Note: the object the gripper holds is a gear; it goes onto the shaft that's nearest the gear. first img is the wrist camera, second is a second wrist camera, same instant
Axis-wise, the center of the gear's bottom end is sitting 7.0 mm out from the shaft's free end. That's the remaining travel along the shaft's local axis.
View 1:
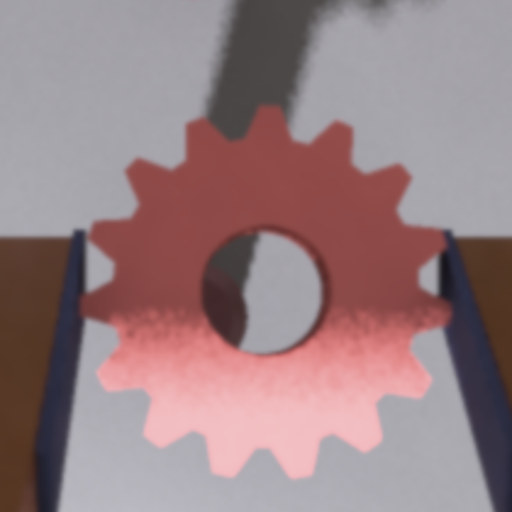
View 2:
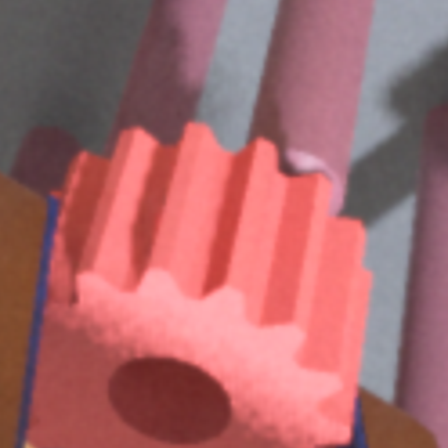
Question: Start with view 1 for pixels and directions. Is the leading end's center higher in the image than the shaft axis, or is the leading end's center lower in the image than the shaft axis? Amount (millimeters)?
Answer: 1.7 mm higher
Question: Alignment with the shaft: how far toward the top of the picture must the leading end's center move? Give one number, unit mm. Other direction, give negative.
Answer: -1.7
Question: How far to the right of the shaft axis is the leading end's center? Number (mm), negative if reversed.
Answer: +4.8
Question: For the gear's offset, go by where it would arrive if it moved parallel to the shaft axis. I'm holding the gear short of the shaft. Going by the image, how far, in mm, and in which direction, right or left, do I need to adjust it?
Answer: 4.8 mm, left
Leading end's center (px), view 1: (260,293)
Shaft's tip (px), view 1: (192,317)
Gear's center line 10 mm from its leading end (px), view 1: (264,291)
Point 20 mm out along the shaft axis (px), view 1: (190,317)
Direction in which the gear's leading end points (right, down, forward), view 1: [0.00, 0.06, 1.00]
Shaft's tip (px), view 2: (287,200)
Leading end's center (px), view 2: (206,250)
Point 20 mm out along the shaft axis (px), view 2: (244,420)
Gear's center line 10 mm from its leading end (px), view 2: (179,360)
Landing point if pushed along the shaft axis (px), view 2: (222,181)
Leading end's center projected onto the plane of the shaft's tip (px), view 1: (258,294)
